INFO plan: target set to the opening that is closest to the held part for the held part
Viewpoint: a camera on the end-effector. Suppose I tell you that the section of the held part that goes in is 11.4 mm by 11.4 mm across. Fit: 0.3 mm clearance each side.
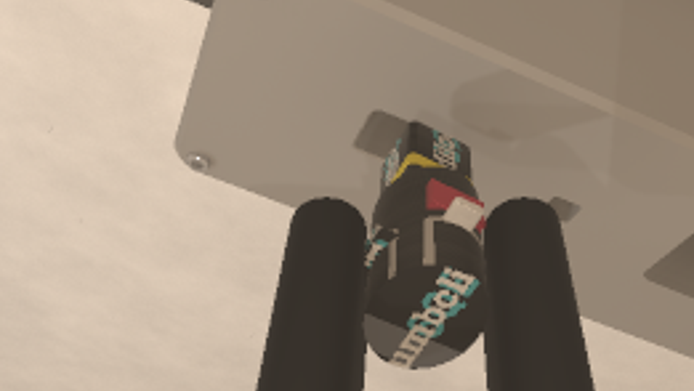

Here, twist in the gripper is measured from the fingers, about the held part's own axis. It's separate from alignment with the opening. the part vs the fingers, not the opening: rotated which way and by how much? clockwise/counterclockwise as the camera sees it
clockwise, 29°
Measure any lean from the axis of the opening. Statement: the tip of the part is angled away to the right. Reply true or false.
false
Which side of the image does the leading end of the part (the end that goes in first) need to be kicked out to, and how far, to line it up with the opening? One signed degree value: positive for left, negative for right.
-6°
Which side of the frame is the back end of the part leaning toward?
Right
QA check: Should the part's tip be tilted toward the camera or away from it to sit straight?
The tip should be tilted 20° toward the camera.
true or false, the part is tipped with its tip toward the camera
false
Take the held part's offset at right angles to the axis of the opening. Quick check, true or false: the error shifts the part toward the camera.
True
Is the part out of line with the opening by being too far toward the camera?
Yes
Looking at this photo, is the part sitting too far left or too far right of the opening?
It's sitting too far right.
